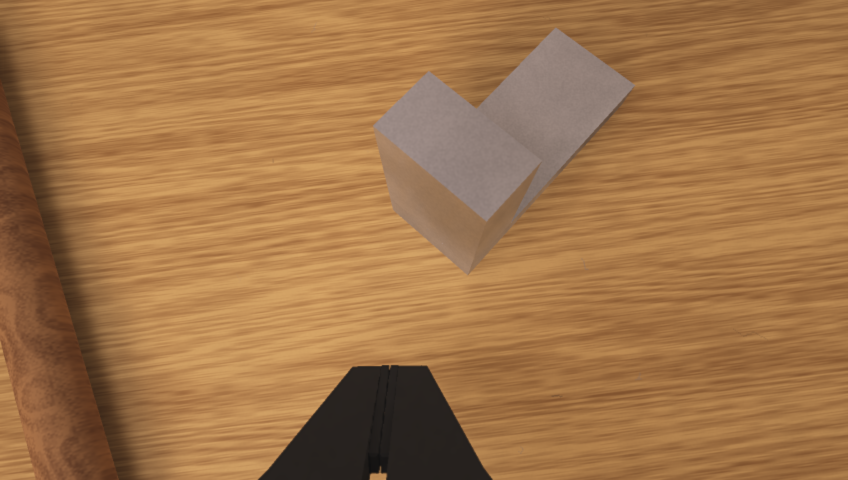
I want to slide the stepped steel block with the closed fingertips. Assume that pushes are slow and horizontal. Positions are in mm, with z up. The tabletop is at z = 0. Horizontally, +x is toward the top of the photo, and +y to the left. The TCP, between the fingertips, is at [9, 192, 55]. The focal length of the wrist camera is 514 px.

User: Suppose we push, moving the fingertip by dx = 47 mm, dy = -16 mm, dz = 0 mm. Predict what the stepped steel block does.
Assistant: It slides along with almost no turn.

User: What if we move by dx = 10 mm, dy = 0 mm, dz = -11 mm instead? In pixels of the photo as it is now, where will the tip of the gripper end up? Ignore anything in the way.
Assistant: [394, 332]

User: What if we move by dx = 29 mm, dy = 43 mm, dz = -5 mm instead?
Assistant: [227, 257]

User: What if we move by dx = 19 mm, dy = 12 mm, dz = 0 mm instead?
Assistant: [343, 293]

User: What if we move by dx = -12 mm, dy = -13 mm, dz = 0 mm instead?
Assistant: [448, 424]

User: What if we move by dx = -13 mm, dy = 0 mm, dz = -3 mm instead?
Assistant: [390, 430]

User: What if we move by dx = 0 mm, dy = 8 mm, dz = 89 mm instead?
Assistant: [167, 364]
